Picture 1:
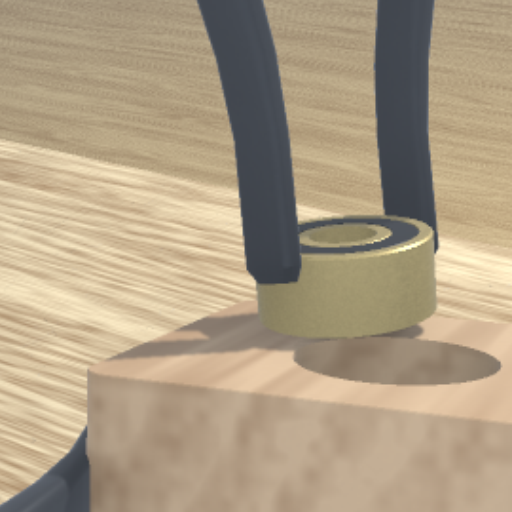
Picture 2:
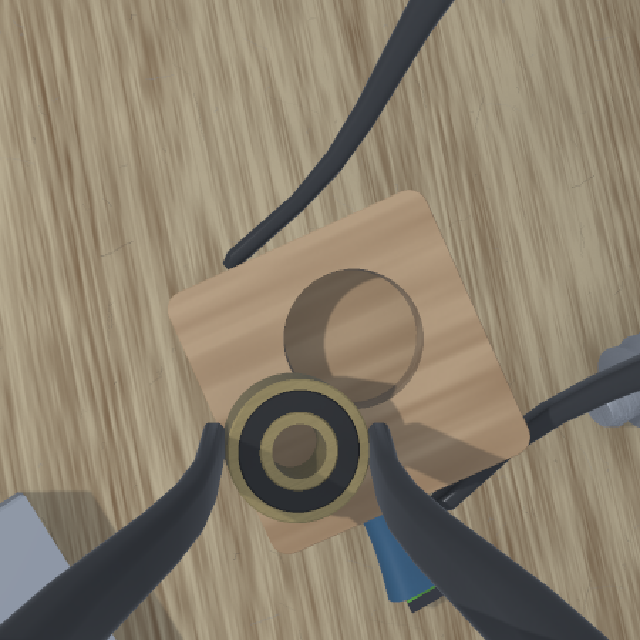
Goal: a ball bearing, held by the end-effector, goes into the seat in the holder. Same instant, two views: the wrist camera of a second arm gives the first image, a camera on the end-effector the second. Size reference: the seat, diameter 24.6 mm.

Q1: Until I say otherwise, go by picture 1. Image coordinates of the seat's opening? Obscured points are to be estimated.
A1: [396, 359]
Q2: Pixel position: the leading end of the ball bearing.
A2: [347, 309]
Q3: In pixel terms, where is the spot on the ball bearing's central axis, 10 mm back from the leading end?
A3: [342, 236]
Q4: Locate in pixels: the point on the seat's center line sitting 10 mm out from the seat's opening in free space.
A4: [400, 275]
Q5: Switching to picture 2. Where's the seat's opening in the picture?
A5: [353, 339]
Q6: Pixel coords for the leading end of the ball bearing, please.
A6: [290, 440]
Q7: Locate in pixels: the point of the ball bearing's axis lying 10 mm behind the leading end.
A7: [299, 451]
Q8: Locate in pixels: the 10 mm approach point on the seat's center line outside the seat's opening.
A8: [357, 342]
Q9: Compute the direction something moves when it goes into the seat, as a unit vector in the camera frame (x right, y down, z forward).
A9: [0.02, -0.03, 1.00]
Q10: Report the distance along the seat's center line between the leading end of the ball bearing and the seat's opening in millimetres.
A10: 1.9 mm
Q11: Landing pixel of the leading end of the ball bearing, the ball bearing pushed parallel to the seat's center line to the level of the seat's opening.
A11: [290, 439]
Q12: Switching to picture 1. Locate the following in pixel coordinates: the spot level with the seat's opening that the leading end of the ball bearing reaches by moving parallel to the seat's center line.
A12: [347, 323]
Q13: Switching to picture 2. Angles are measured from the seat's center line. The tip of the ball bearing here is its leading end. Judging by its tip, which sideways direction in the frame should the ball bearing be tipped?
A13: Right
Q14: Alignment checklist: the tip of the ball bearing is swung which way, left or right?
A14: left
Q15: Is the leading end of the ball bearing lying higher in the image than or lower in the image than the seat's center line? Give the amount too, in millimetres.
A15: 17.6 mm lower
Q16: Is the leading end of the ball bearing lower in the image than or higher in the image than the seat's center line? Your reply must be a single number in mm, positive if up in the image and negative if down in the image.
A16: -17.6
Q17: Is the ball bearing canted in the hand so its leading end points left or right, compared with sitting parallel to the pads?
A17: Left
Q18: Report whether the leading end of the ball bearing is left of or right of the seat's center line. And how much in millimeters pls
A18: 11.0 mm left
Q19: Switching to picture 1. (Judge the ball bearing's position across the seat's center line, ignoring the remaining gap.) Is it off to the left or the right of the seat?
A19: left
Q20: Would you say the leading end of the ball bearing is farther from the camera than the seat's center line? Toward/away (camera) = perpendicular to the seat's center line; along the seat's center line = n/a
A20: Yes
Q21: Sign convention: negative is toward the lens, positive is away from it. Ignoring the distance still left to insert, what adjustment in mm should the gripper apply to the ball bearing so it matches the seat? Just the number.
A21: -19.8
